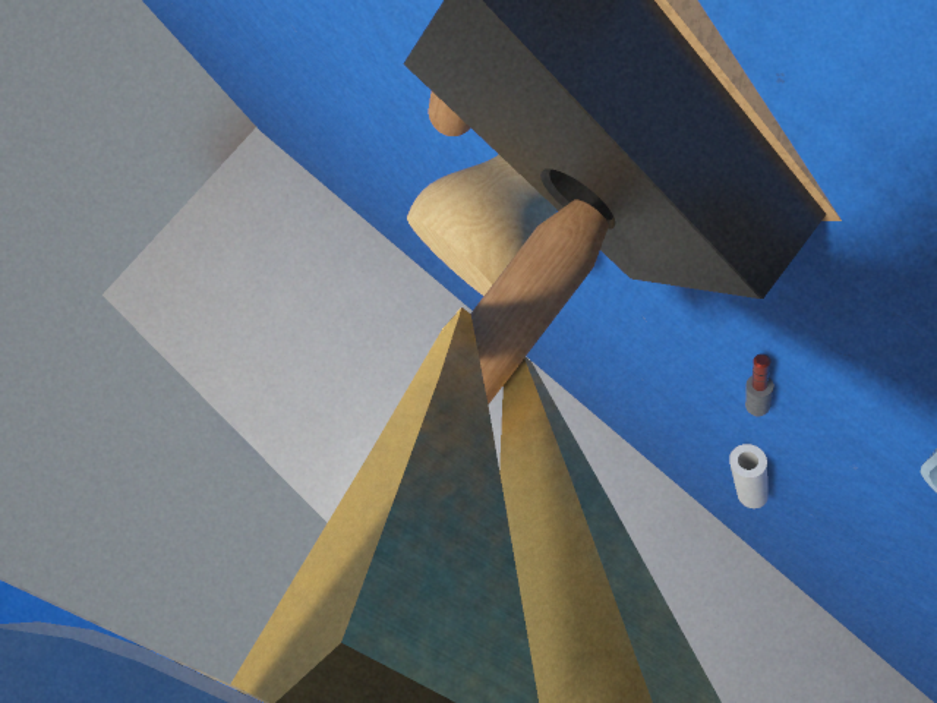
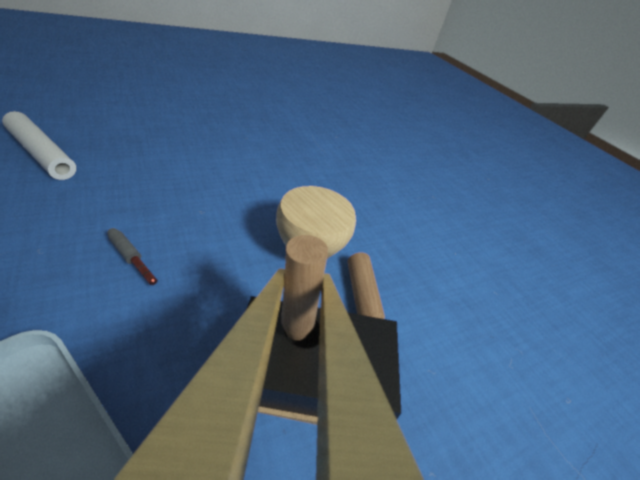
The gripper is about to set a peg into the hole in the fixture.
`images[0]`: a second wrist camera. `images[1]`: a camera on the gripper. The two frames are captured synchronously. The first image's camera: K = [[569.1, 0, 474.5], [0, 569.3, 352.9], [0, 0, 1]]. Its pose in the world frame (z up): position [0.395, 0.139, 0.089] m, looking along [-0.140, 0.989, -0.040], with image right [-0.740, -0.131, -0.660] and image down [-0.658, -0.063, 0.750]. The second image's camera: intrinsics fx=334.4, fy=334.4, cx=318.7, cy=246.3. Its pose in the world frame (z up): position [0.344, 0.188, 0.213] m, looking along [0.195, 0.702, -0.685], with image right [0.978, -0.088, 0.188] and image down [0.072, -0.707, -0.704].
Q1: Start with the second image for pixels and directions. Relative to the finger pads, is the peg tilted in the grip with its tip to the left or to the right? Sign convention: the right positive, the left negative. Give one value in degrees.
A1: -1
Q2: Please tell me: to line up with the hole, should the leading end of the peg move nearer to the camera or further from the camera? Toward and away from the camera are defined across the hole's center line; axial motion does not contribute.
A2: further
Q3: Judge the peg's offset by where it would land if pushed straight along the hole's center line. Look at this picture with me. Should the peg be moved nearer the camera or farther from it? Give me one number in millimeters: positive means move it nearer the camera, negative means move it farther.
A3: -2.2 mm
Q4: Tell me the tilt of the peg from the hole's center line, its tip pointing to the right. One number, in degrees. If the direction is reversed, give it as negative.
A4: -1
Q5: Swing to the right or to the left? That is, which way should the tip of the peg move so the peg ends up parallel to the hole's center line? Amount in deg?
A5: right, 1°
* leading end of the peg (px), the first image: [590, 214]
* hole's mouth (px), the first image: [577, 200]
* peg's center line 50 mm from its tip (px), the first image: [484, 353]
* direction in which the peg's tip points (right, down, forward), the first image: [0.61, -0.79, 0.01]
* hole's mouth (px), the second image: [304, 330]
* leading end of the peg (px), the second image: [296, 331]
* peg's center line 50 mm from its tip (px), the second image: [303, 278]
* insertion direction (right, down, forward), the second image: [-0.11, 0.72, 0.69]
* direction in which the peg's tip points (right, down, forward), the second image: [-0.12, 0.72, 0.69]
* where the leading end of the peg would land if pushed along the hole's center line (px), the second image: [296, 332]
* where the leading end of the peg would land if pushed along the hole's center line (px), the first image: [592, 211]
